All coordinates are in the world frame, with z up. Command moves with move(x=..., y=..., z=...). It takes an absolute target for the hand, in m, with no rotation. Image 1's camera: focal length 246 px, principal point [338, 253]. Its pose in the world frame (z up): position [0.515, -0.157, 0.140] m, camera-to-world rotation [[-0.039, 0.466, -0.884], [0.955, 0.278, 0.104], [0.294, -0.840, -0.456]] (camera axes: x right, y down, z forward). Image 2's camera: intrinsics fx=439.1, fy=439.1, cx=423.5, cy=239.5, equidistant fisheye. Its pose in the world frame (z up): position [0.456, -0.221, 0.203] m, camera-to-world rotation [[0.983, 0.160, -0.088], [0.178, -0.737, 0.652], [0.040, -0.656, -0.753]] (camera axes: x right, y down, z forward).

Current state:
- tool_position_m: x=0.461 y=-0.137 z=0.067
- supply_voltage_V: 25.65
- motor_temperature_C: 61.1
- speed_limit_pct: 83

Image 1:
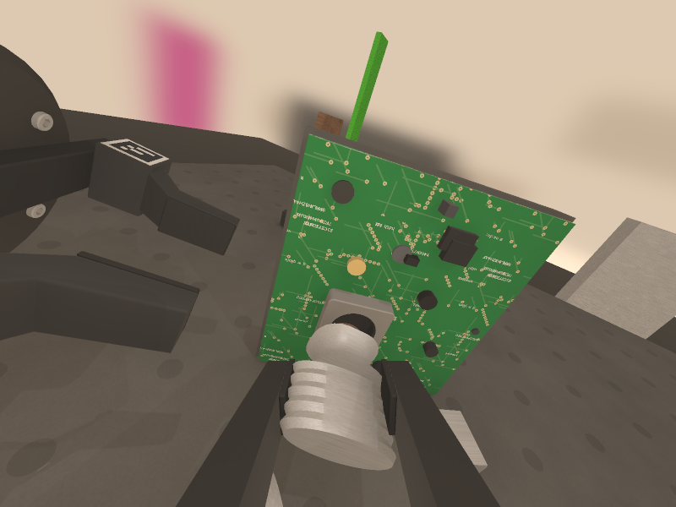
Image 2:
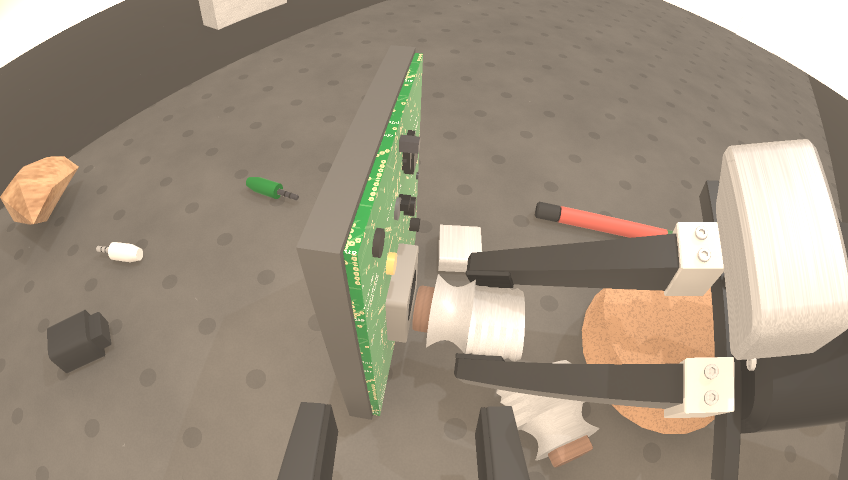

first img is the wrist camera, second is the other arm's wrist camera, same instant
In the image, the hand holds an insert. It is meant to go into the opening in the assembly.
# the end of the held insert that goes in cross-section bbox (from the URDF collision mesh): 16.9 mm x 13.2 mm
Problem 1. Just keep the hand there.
move(x=0.461, y=-0.137, z=0.067)
